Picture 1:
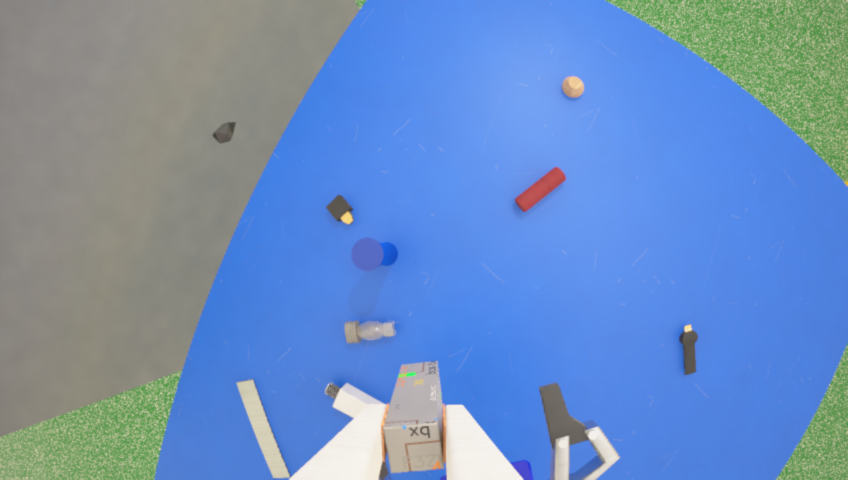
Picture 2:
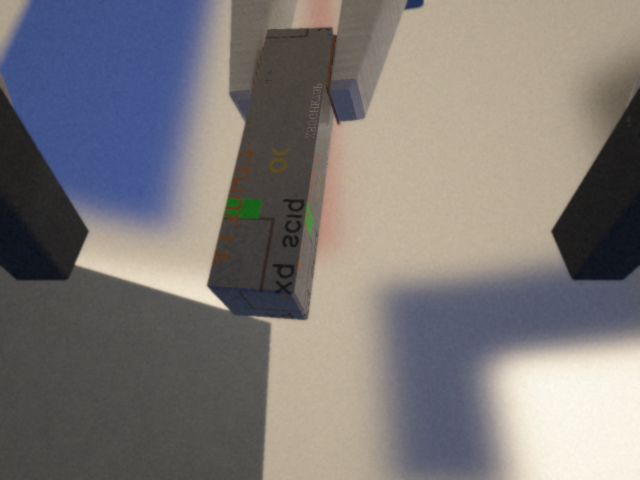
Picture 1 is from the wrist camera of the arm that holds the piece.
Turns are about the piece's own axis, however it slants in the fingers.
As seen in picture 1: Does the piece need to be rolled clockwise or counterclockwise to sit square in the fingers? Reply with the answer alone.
clockwise

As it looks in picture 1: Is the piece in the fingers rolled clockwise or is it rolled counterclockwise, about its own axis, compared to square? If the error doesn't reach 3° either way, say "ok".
counterclockwise

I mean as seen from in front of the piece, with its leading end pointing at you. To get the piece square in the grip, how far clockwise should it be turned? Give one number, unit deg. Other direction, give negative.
-7

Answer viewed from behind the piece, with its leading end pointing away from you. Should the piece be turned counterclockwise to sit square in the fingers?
no
